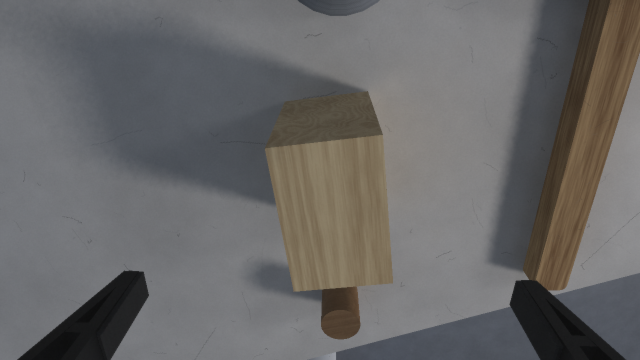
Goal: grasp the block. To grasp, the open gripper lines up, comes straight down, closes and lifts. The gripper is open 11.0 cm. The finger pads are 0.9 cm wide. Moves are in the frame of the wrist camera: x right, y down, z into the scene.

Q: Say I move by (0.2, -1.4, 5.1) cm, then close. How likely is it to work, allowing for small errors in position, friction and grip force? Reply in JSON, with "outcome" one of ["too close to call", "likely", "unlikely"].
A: {"outcome": "too close to call"}

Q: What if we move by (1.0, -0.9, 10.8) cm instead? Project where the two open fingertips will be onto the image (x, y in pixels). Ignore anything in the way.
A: (246, 219) and (439, 223)

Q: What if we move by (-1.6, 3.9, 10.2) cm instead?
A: (196, 307) and (394, 312)
